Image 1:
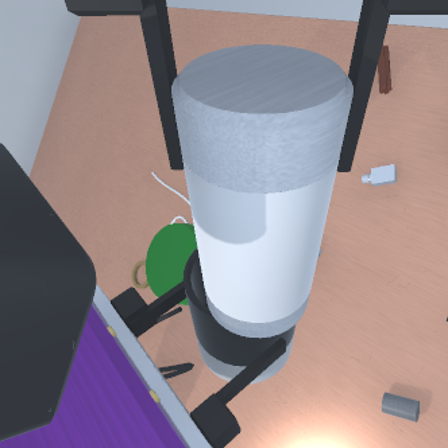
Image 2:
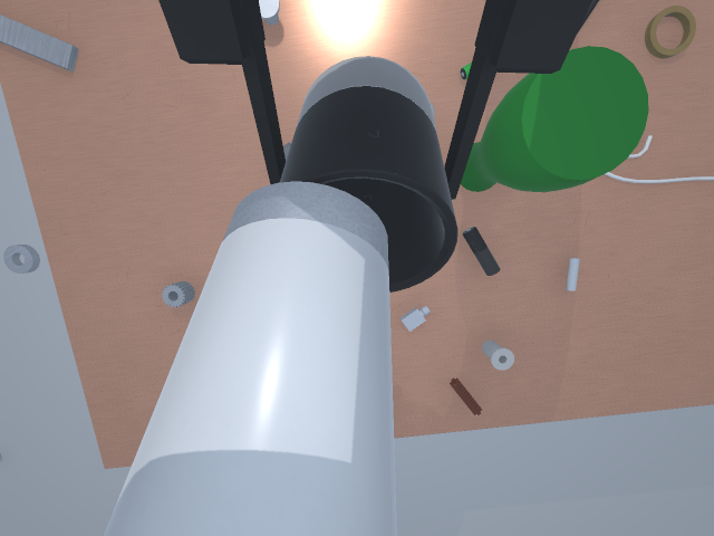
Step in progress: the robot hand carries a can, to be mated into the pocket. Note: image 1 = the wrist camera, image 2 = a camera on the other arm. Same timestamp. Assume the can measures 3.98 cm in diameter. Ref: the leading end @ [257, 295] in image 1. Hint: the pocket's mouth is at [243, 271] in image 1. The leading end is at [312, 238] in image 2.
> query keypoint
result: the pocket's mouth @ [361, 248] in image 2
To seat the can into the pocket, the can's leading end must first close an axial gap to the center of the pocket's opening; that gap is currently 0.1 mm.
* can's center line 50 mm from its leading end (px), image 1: [259, 196]
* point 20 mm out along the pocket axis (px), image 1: [242, 238]
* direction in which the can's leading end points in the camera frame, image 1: [0.01, 0.65, 0.76]
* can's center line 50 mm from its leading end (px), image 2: [273, 466]
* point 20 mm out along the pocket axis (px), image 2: [359, 314]
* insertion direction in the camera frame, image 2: [0.04, -0.81, 0.58]
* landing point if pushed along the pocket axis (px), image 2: [312, 237]
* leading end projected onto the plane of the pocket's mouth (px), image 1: [257, 295]

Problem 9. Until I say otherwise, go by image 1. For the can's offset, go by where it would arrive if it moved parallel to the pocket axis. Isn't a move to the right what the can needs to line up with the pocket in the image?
No

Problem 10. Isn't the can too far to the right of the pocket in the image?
Yes

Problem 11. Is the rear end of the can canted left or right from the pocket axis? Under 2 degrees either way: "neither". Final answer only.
neither

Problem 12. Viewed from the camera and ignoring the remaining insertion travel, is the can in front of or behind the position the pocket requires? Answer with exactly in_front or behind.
in_front

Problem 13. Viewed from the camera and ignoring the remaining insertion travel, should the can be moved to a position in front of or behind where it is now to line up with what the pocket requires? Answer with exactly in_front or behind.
behind

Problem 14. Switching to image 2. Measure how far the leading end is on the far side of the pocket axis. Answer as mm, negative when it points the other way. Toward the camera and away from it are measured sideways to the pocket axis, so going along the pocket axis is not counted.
-2

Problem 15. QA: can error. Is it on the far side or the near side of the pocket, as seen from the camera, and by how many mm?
Near side, 2 mm

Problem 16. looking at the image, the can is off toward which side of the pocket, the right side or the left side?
the left side

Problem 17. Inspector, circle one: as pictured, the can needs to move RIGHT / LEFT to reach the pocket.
Right
